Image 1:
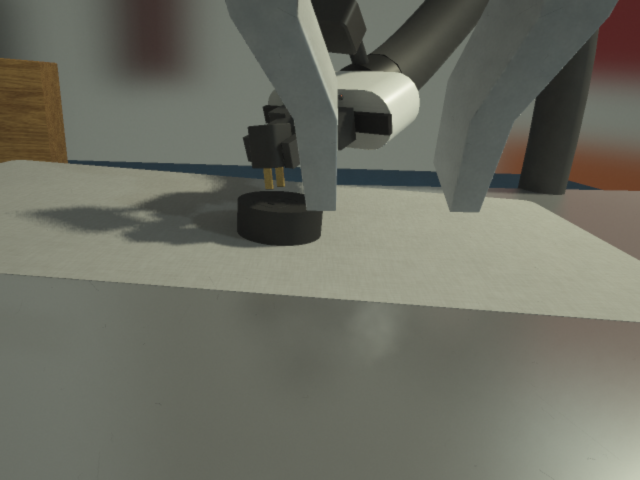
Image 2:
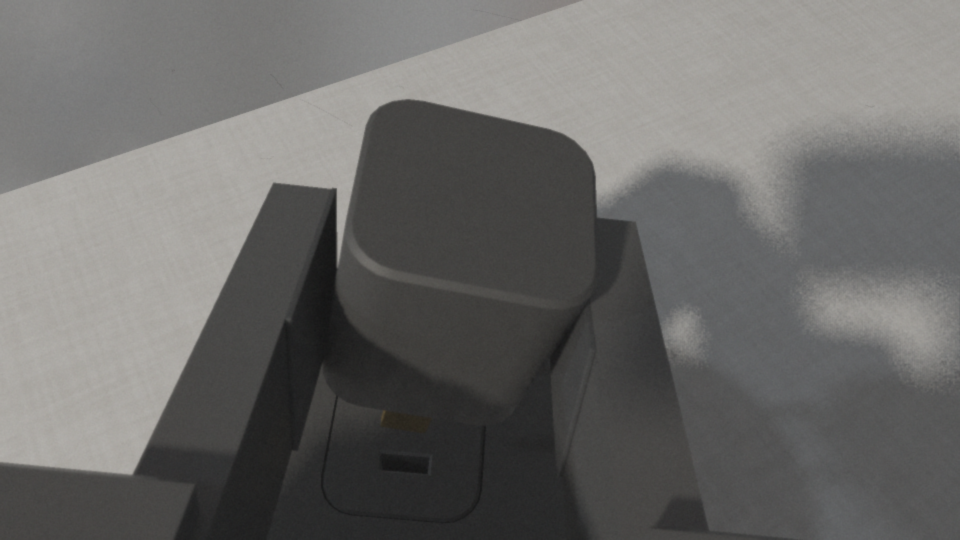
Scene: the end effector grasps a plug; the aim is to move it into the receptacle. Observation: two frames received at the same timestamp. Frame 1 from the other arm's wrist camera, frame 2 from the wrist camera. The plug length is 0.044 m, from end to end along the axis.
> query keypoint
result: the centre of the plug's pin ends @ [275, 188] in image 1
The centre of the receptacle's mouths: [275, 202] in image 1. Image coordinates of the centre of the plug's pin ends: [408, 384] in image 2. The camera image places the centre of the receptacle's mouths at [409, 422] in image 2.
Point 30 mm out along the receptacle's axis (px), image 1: [277, 160]
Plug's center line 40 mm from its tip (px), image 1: [269, 130]
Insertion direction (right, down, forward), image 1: [-0.08, 0.94, 0.33]
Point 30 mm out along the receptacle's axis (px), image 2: [404, 323]
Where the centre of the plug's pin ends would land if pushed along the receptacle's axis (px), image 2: [409, 414]
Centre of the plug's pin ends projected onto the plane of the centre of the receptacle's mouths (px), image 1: [274, 202]
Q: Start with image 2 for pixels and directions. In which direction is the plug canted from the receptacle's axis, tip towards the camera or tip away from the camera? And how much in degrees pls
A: Away, 1°
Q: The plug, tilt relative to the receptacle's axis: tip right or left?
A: Left
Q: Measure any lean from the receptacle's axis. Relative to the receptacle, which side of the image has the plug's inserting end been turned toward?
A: Left
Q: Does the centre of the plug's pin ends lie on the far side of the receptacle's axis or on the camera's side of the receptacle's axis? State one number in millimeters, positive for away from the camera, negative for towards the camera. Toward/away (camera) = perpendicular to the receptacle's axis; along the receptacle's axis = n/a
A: 1.3
